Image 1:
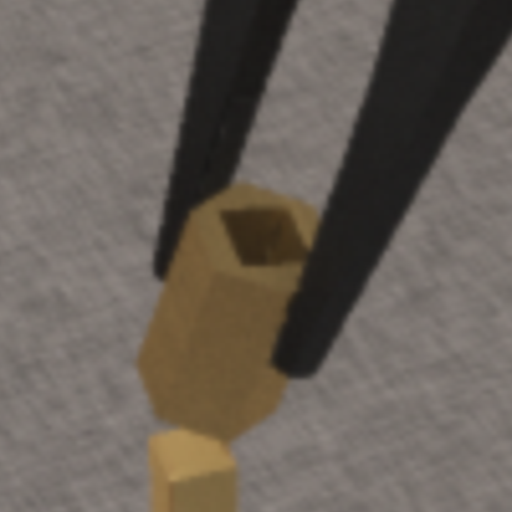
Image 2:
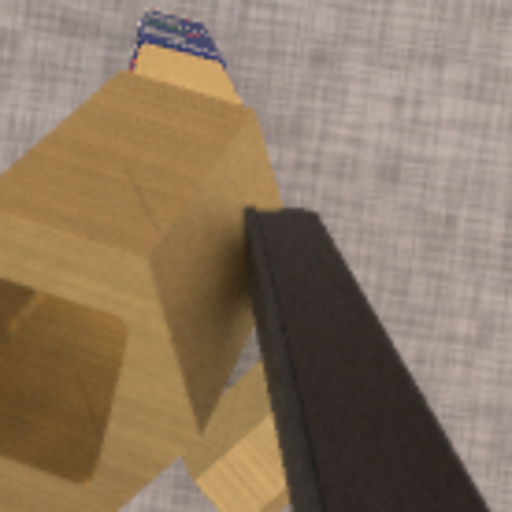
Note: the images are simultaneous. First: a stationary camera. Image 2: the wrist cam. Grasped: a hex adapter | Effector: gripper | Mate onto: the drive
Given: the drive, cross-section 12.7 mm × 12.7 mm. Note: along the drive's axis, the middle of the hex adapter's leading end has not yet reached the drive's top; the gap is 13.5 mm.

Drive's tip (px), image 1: (192, 444)
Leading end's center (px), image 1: (205, 388)
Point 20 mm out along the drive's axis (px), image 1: (190, 358)
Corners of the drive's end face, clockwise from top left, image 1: (154, 432), (210, 419), (230, 456), (173, 470)
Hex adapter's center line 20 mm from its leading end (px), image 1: (235, 311)
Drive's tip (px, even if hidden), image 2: (177, 160)
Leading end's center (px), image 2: (161, 199)
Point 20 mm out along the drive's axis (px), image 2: (180, 191)
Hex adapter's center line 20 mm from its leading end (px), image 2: (101, 277)
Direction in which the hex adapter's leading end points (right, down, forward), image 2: [0.26, -0.15, 0.95]
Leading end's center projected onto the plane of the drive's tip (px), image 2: (161, 177)
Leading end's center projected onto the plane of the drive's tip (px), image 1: (206, 446)

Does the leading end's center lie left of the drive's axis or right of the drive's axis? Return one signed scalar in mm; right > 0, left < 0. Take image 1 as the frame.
2

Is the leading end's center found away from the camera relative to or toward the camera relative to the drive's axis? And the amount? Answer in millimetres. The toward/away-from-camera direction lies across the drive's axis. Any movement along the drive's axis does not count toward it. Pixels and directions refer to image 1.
0 mm

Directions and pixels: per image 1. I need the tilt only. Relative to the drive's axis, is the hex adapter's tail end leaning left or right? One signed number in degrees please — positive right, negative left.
16

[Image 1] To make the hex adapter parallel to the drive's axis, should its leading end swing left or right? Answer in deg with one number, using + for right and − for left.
16

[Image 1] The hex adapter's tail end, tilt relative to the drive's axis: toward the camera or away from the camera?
Toward

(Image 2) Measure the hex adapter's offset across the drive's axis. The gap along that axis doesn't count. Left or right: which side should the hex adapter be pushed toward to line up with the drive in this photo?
right

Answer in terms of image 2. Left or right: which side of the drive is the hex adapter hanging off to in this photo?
left
